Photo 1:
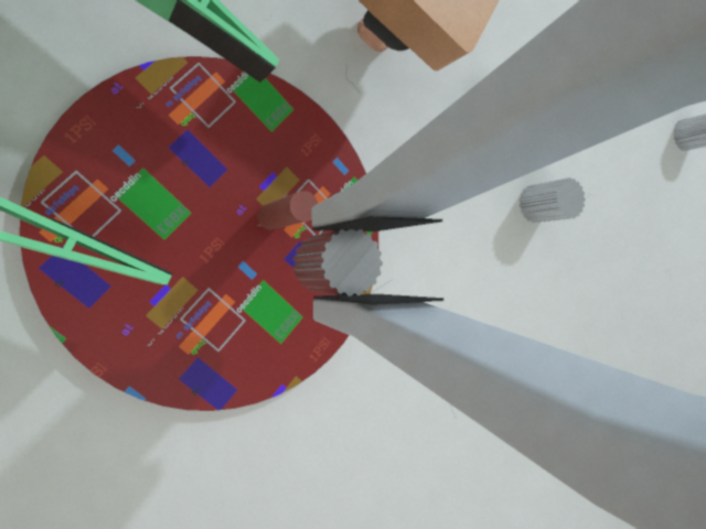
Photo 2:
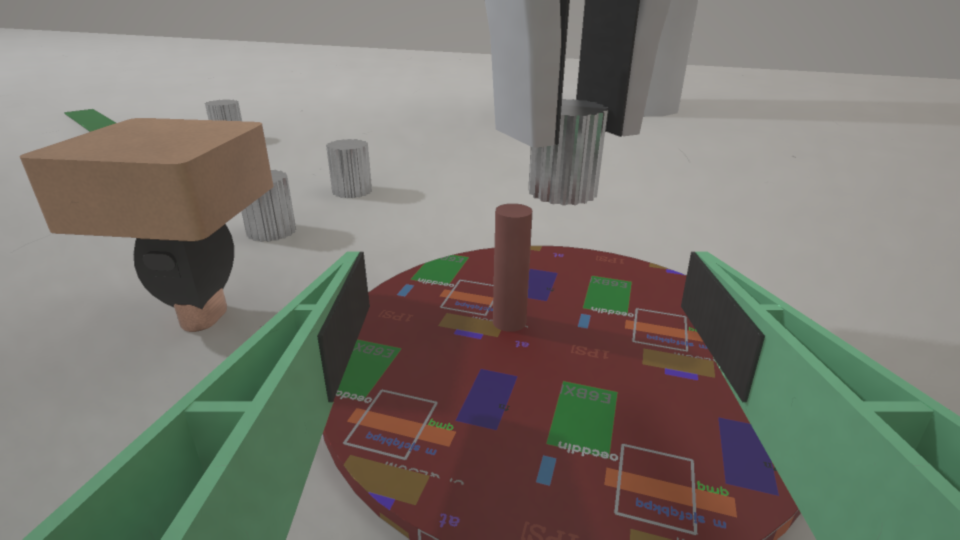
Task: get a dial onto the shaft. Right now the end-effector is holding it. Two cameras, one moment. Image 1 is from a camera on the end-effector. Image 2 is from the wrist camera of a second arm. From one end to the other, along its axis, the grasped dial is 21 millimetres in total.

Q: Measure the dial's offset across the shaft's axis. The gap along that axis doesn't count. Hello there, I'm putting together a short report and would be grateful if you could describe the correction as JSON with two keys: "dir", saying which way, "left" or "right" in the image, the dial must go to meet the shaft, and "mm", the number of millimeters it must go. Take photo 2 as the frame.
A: {"dir": "left", "mm": 11.6}
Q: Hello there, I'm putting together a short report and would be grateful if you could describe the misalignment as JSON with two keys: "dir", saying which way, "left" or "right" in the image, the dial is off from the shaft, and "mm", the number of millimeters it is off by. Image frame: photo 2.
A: {"dir": "right", "mm": 11.6}
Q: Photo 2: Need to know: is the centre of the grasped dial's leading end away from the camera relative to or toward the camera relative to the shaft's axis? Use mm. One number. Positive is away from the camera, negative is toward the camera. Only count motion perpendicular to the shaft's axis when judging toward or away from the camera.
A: 13.2
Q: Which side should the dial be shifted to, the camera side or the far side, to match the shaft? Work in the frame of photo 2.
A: The camera side, 13.2 mm.
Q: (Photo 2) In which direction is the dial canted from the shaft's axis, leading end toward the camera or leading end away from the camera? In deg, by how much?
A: Away, 1 deg
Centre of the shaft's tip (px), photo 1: (304,206)
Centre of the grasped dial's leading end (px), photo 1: (321,264)
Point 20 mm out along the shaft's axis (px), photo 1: (333,197)
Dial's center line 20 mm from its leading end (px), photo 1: (350,262)
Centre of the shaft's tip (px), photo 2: (513,210)
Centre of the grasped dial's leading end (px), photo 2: (562,192)
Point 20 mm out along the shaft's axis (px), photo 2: (517,124)
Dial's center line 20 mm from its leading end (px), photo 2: (569,112)
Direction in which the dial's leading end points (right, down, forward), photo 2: [-0.01, 0.87, 0.49]
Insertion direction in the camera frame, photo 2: [-0.01, 0.88, 0.47]
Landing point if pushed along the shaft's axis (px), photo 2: (562,193)
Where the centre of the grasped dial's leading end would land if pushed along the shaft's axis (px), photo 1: (320,264)
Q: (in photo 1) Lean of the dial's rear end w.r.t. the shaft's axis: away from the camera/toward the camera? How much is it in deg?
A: Toward, 1 deg
